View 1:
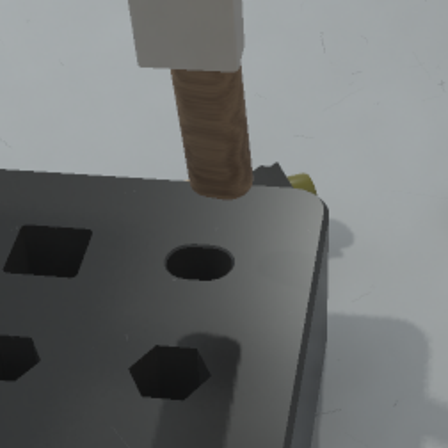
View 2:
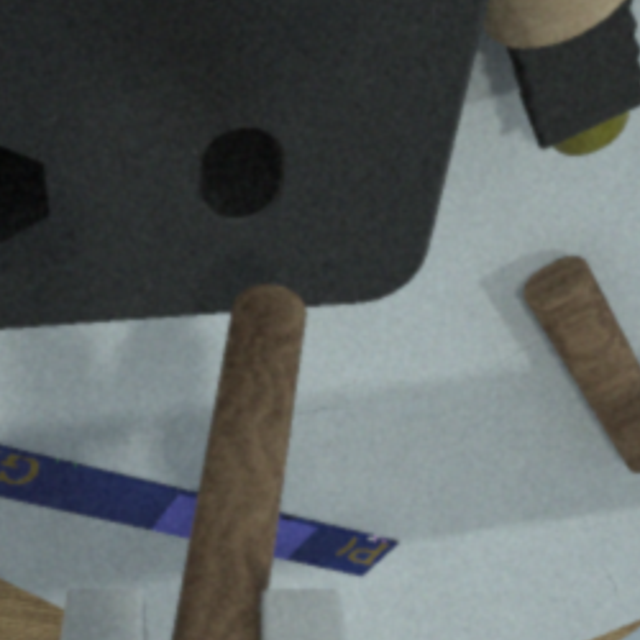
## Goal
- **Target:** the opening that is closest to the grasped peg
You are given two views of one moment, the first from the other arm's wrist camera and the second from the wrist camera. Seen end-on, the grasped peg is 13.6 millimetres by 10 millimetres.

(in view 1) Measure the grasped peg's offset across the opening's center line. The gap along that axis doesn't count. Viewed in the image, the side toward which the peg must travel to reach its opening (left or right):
Left
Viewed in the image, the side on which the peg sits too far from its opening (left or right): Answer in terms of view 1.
Right
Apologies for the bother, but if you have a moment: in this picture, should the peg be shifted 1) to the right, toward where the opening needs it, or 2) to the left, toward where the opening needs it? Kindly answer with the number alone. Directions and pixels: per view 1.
2
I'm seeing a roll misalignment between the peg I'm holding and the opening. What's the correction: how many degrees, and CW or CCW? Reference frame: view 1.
7° CCW
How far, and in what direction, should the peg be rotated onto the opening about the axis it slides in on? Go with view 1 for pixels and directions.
7 degrees counterclockwise
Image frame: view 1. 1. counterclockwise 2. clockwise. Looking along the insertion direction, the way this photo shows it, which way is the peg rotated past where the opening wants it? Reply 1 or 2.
2
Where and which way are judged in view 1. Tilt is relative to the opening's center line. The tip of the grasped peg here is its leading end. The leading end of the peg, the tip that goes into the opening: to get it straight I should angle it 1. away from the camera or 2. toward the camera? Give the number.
2
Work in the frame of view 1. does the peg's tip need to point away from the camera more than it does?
no
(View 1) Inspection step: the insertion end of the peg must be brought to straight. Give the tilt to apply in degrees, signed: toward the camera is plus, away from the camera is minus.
14°
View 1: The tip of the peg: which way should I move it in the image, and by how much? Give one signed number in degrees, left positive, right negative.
3°
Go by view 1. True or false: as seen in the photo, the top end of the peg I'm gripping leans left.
True
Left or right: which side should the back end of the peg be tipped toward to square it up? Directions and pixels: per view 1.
Right
